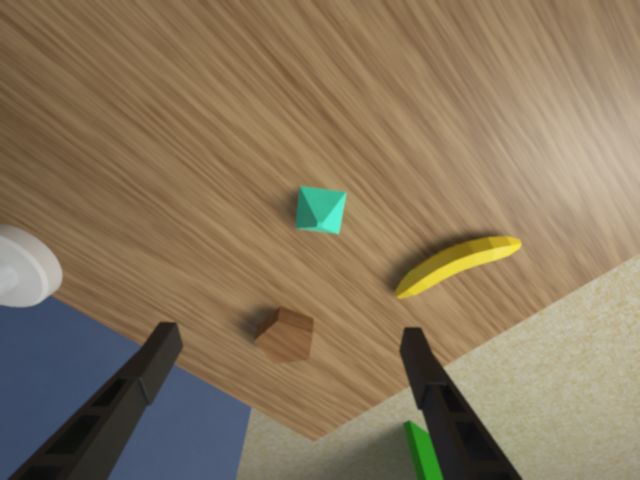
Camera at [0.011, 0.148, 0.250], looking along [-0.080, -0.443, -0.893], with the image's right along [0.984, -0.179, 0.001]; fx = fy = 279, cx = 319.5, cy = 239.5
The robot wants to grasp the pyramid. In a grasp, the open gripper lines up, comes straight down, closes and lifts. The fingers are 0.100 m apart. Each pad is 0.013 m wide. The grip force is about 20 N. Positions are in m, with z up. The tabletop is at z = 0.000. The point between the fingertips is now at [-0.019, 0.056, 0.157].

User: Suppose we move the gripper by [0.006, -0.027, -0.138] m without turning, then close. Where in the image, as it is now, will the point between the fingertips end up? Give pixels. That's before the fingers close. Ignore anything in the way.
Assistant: [318, 245]

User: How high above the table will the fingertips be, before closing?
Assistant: 0.019 m

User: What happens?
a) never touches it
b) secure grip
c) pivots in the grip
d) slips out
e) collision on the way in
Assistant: a

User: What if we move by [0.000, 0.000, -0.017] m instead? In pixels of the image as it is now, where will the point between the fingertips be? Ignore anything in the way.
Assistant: [294, 312]

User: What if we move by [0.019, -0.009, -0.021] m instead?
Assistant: [333, 314]

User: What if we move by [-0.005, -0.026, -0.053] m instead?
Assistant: [300, 304]

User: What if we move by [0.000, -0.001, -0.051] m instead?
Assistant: [299, 275]
